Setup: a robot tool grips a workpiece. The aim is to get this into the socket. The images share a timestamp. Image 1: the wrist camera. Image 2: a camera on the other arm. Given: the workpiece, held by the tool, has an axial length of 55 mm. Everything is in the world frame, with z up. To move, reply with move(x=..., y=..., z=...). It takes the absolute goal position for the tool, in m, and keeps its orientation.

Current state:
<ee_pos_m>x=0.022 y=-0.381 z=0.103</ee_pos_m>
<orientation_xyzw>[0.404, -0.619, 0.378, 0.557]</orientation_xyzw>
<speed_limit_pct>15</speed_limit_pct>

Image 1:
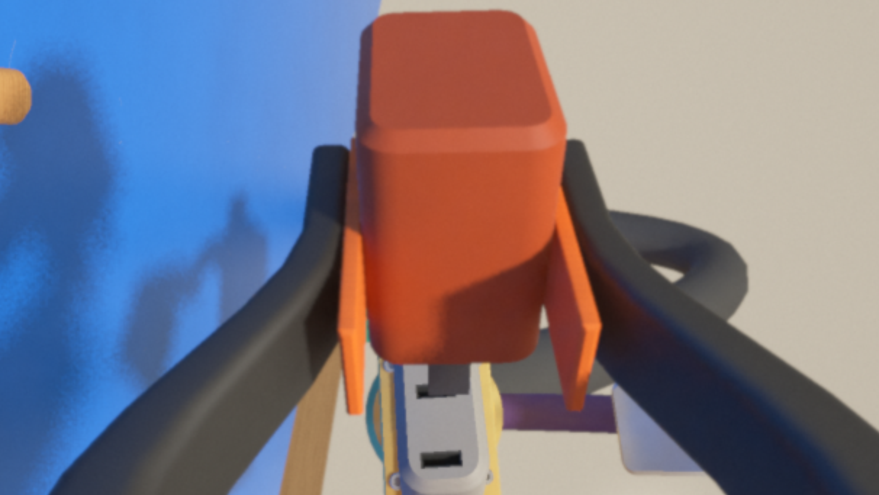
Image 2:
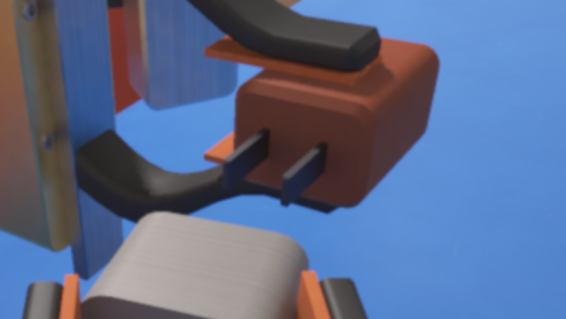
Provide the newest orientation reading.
[0.404, -0.619, 0.378, 0.557]
